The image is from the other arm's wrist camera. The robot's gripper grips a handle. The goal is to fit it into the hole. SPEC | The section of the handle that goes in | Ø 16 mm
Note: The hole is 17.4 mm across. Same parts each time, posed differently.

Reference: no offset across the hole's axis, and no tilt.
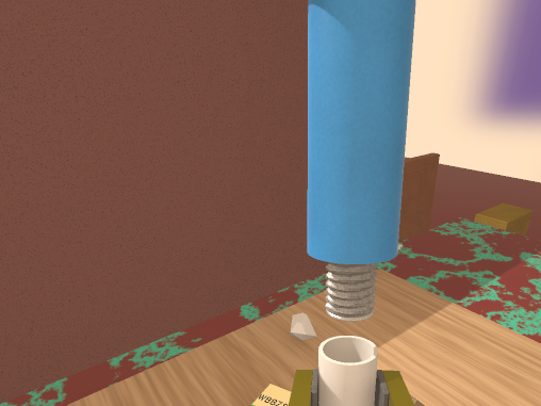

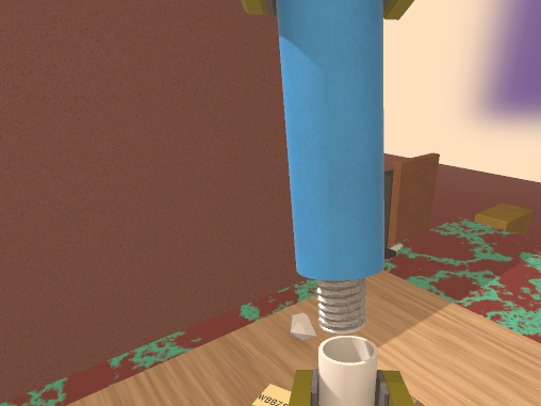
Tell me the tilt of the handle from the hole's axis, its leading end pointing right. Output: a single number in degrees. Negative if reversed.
4
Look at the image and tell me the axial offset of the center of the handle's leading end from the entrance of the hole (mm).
9.2

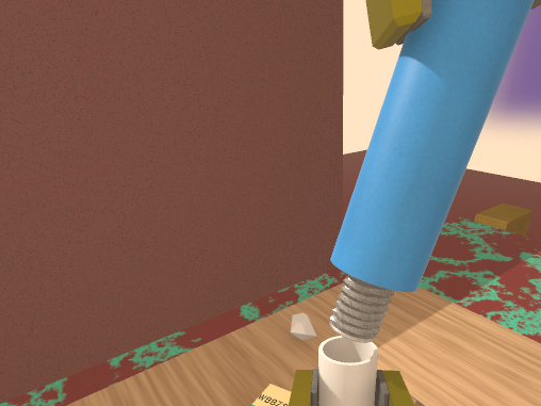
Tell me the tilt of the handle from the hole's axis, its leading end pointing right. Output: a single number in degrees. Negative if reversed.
-16
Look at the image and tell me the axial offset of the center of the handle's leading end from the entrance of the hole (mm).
9.6

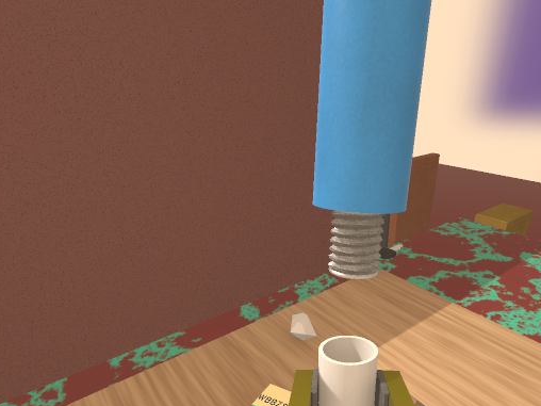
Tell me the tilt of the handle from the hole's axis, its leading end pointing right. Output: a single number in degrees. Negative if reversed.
-3
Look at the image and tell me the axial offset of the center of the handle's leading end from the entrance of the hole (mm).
26.7

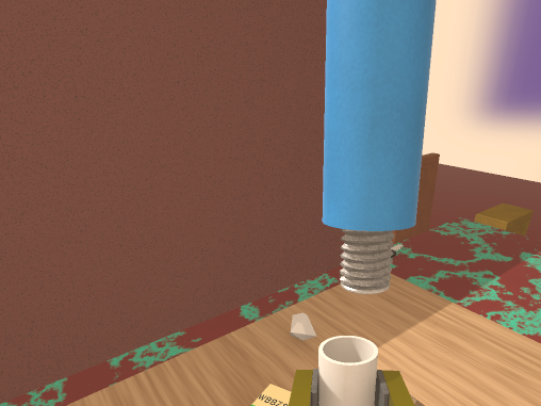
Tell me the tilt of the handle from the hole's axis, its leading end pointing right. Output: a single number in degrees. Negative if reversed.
0
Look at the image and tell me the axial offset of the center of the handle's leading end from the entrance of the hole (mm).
22.6

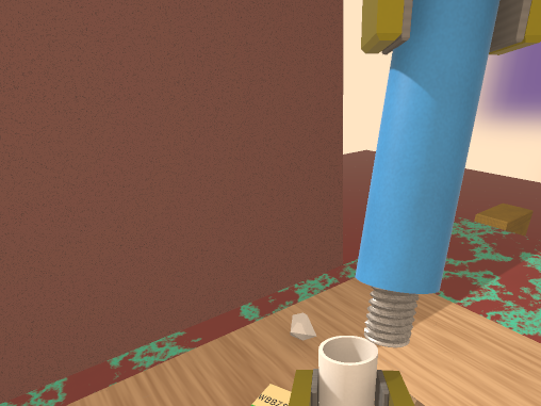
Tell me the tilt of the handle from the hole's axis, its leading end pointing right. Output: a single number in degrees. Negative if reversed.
-5
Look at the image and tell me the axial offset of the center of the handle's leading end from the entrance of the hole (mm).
3.6
